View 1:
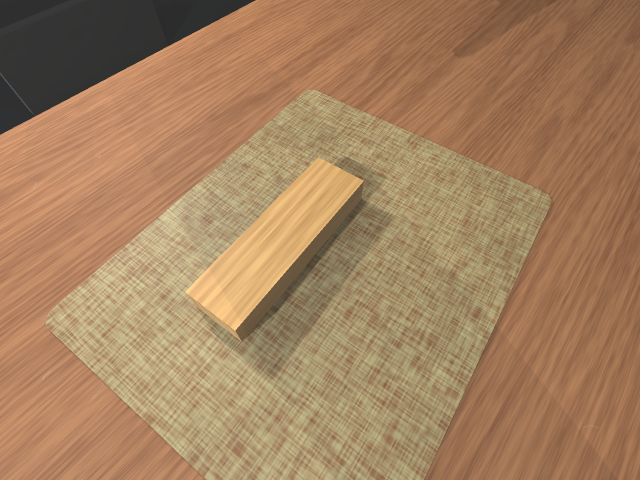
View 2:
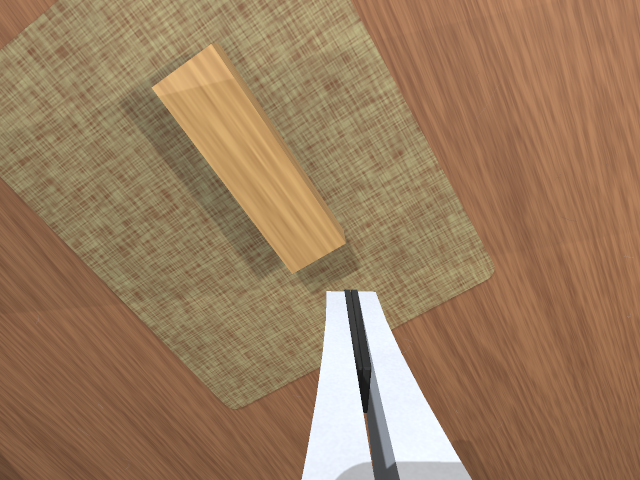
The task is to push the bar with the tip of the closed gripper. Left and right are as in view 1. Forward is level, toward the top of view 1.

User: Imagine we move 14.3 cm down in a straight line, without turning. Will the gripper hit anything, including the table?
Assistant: No
